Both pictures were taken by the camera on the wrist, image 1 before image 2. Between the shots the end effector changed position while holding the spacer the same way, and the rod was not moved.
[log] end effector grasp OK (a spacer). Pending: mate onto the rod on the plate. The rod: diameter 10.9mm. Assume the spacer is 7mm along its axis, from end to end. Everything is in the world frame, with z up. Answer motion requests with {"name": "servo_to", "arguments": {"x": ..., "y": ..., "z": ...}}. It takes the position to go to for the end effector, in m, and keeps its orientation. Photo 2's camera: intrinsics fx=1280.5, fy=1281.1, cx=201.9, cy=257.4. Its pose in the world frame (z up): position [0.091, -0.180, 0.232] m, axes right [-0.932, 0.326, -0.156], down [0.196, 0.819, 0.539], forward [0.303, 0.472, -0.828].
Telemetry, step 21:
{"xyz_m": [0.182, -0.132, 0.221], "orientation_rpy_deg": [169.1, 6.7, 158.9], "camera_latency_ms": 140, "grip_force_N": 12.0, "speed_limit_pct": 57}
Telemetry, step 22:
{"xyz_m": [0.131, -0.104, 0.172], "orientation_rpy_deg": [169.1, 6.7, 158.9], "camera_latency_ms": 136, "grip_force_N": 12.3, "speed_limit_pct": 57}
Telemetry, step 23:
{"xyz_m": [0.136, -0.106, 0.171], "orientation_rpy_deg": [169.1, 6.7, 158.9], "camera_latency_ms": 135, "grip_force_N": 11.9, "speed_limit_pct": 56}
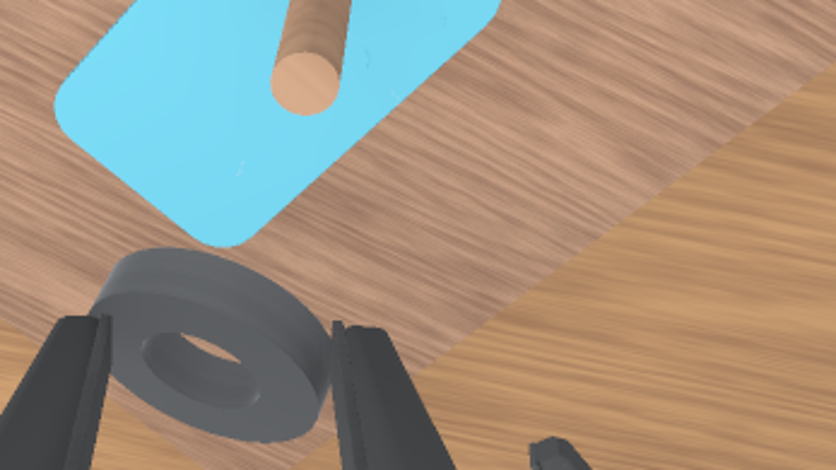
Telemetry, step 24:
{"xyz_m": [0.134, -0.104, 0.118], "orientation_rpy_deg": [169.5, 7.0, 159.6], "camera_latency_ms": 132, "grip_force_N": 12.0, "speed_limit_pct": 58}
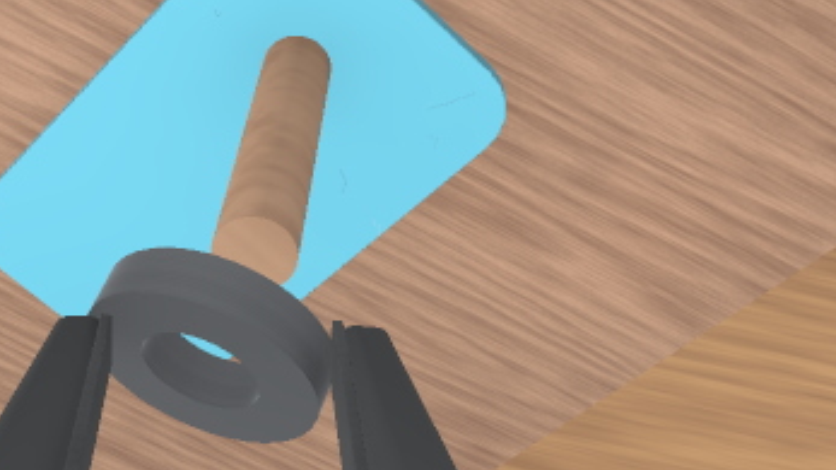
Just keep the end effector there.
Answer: {"name": "servo_to", "arguments": {"x": 0.134, "y": -0.104, "z": 0.118}}
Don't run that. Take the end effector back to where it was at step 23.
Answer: {"name": "servo_to", "arguments": {"x": 0.136, "y": -0.106, "z": 0.171}}
